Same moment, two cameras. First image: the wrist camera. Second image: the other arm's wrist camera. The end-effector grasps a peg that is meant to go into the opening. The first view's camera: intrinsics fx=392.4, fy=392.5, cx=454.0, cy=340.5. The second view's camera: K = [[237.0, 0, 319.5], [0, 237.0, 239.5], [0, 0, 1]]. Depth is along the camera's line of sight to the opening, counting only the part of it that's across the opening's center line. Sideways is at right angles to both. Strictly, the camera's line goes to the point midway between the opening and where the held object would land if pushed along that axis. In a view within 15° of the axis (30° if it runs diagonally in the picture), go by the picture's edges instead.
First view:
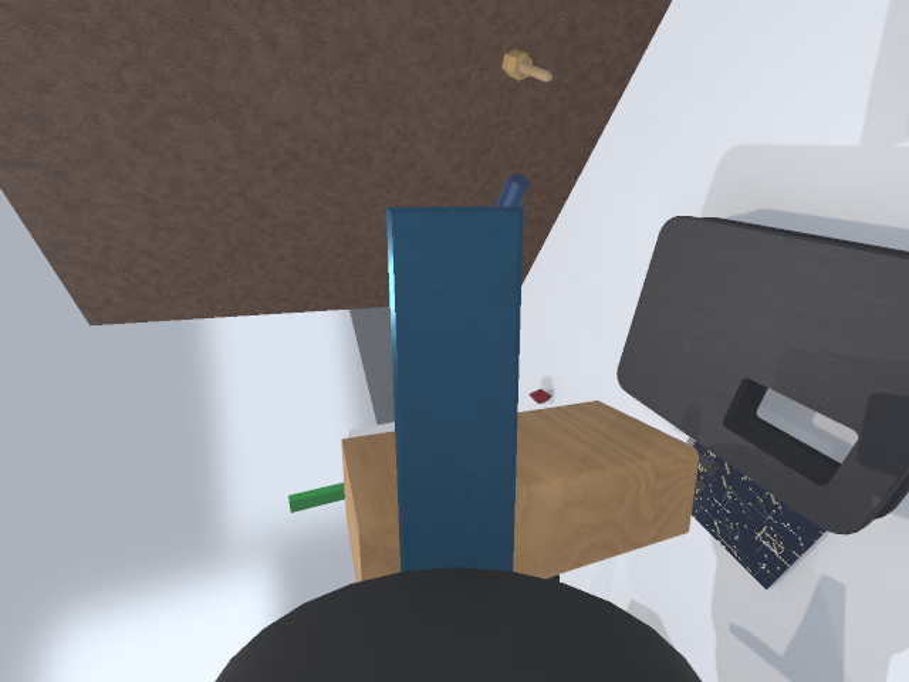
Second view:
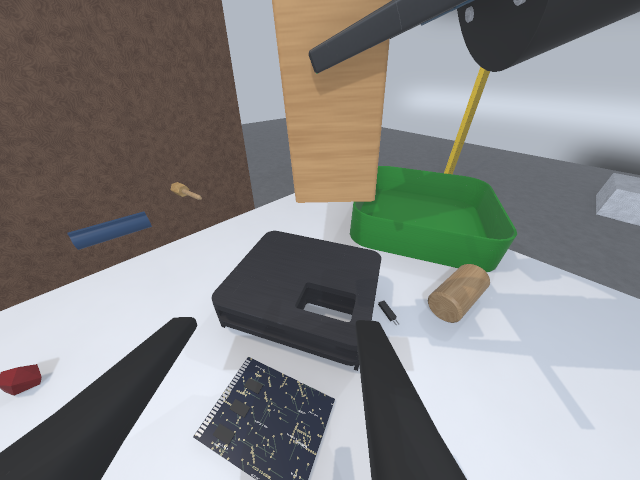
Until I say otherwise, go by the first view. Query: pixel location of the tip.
[635, 458]
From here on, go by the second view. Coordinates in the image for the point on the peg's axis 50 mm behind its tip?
[333, 82]
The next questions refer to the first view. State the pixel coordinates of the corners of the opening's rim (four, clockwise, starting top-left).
[743, 375], [861, 434], [824, 489], [720, 424]
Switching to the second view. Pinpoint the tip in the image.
[334, 191]
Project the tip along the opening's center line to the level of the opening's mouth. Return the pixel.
[328, 293]
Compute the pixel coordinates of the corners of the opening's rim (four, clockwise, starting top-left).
[306, 281], [357, 294], [350, 322], [293, 307]
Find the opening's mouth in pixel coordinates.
[326, 300]
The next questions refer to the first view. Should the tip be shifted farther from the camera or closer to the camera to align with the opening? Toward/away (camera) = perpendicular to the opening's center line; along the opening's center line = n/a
Farther
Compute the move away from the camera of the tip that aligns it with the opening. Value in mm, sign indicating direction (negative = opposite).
5.4
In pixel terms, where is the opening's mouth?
[781, 428]
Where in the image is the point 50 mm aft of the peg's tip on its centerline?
[489, 491]
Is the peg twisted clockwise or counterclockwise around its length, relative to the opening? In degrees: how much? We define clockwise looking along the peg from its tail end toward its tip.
Counterclockwise, 15 degrees
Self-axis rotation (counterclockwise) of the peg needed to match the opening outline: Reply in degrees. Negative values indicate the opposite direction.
-15
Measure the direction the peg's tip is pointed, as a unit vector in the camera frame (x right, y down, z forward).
[0.94, -0.07, 0.34]
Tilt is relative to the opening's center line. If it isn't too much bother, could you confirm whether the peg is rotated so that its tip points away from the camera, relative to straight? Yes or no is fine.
No
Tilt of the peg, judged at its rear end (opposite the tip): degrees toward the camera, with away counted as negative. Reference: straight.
-3°
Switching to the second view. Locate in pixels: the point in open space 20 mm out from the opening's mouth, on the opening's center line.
[327, 281]
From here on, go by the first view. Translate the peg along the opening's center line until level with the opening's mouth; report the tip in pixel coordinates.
[787, 413]
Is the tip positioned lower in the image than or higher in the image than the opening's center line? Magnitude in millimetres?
Higher, 4.7 mm
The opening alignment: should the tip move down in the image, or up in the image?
Down
